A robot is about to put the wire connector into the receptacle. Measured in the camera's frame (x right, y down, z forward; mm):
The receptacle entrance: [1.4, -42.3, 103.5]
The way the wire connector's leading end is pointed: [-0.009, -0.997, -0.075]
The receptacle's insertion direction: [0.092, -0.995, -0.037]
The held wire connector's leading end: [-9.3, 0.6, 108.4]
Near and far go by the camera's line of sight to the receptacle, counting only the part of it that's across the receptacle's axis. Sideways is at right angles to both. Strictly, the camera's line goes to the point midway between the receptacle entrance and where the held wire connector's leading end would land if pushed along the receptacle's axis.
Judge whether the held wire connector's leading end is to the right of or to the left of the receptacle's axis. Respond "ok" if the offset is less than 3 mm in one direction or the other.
left
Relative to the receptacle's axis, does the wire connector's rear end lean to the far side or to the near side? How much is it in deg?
far side, 2°
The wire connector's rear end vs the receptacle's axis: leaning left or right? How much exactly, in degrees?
right, 6°
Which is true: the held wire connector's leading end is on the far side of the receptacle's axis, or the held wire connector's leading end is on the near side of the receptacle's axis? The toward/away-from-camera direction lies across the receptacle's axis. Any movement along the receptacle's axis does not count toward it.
far side
